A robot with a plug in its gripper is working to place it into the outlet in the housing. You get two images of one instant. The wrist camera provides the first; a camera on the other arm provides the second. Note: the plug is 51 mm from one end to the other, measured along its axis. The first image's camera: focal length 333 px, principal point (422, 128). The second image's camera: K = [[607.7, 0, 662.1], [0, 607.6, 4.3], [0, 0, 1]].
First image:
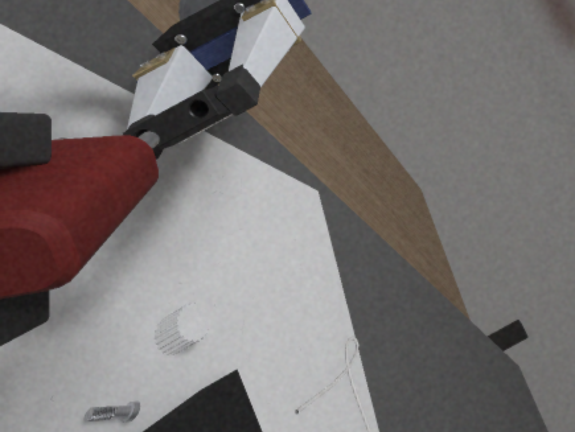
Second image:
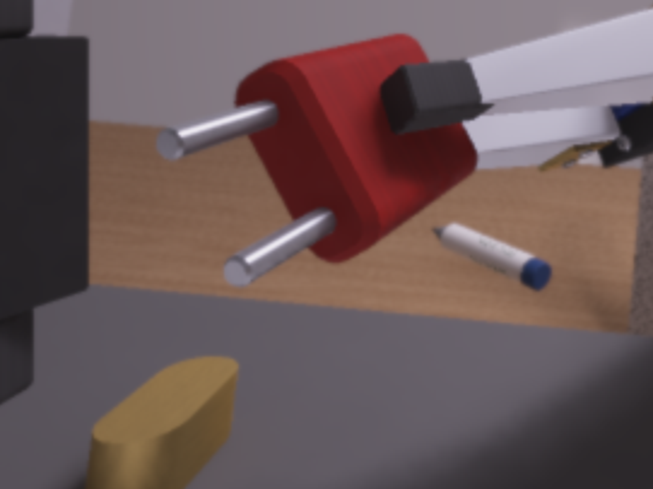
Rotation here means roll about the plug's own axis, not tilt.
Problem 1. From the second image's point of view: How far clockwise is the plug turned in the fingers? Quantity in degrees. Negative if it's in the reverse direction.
5

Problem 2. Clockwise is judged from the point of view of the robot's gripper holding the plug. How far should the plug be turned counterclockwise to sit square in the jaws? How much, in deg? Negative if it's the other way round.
-5

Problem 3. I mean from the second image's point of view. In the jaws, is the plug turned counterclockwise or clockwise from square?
clockwise
